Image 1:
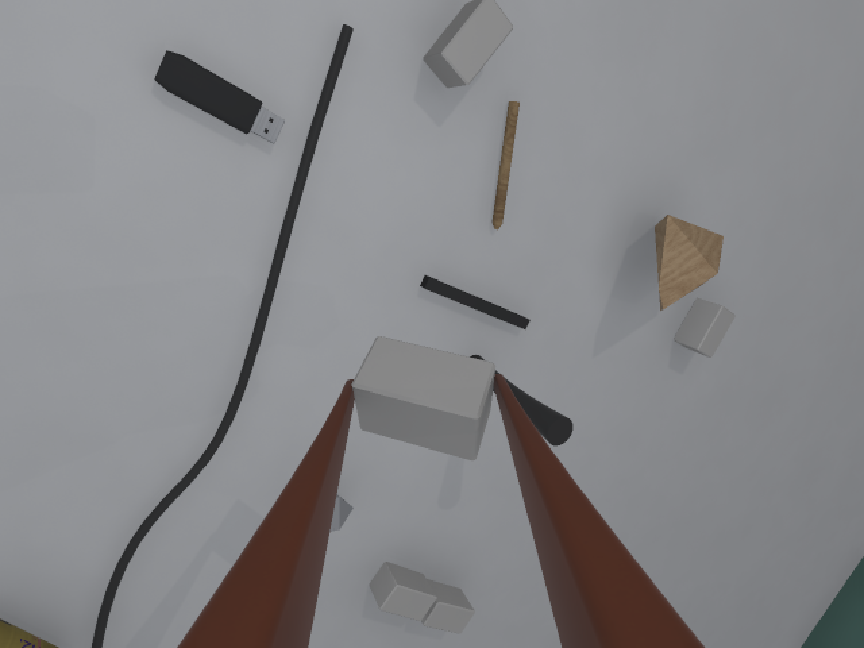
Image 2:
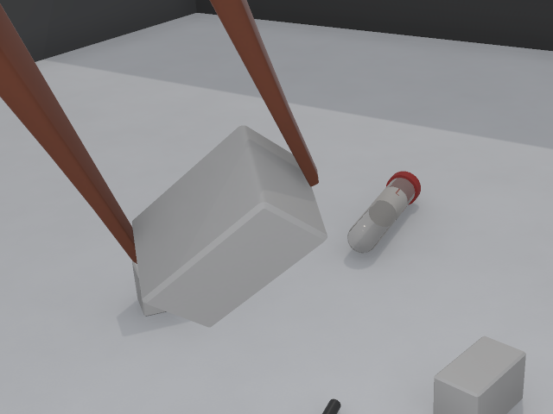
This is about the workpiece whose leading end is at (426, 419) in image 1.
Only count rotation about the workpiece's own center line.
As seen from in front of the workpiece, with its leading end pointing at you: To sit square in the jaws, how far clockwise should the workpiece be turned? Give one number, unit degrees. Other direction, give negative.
20
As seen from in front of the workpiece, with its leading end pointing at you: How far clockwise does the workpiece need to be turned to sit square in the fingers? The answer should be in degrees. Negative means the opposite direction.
20
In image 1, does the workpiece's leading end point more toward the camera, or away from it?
Away
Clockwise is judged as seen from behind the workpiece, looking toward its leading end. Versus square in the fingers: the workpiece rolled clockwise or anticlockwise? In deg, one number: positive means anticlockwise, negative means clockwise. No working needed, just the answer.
-20
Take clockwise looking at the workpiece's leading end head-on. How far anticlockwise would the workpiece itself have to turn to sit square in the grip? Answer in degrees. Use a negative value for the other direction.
-20
